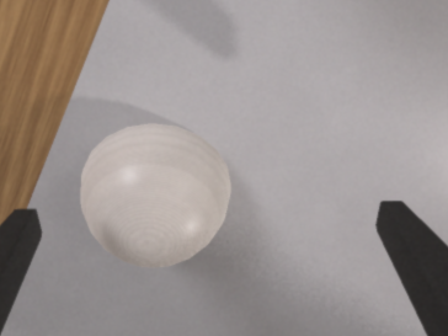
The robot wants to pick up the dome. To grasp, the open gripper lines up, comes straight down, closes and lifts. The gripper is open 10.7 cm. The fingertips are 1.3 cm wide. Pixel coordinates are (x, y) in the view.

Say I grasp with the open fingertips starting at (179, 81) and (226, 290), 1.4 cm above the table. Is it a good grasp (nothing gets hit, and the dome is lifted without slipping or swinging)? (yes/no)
no
